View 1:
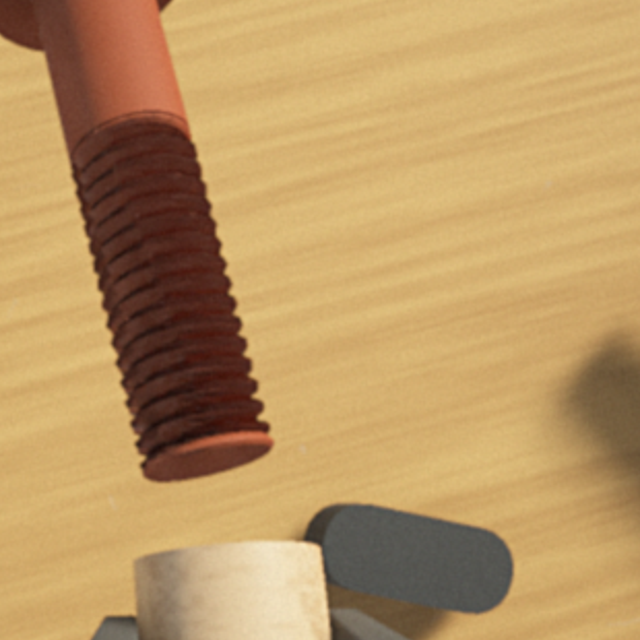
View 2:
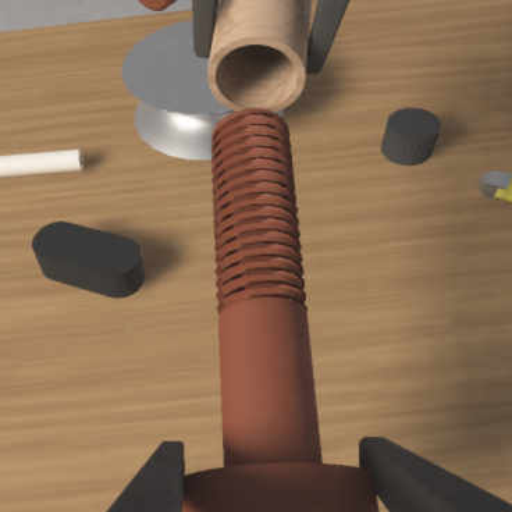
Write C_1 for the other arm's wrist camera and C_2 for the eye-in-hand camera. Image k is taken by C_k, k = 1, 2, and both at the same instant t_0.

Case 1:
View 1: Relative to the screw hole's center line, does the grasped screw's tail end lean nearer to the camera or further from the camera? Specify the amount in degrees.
1.8° nearer

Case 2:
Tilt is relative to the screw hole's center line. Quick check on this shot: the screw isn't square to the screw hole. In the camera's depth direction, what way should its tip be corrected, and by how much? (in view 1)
Toward the camera, 1.8°

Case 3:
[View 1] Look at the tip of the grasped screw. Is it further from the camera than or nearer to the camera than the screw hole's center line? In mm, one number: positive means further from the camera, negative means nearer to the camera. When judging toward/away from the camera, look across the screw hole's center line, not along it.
4

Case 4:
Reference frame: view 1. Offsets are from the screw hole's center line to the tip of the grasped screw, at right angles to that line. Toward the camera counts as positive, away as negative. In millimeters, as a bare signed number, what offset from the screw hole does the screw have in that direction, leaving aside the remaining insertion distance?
-4

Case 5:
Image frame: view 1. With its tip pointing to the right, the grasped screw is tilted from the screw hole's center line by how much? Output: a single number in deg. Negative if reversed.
8.7

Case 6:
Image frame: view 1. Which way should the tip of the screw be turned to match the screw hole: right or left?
Left

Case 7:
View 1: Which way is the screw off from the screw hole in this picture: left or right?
left

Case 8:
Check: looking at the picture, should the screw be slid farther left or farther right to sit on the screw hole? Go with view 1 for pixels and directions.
Farther right
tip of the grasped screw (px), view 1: (208, 464)
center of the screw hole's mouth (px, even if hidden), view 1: (224, 556)
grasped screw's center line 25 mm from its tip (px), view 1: (168, 304)
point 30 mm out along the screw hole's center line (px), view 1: (205, 346)
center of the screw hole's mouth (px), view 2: (255, 78)
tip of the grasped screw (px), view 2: (249, 135)
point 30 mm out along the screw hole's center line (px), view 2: (243, 175)
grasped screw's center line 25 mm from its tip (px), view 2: (255, 219)
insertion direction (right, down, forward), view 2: [0.15, -0.92, 0.36]
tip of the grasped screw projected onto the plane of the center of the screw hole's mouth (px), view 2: (255, 92)
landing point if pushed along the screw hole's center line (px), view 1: (217, 561)
